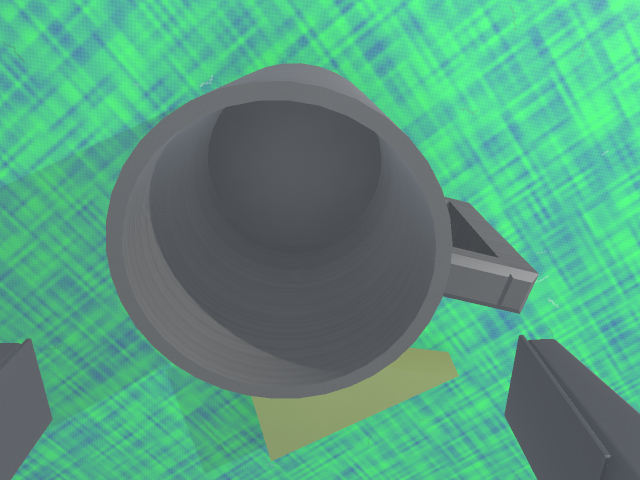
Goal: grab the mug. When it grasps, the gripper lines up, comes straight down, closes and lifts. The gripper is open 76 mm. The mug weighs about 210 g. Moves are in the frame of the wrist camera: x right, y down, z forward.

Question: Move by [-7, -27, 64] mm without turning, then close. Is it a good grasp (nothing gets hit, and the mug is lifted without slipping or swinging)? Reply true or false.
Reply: false

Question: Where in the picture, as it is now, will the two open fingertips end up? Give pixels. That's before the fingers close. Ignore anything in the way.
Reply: [145, 226] and [403, 225]
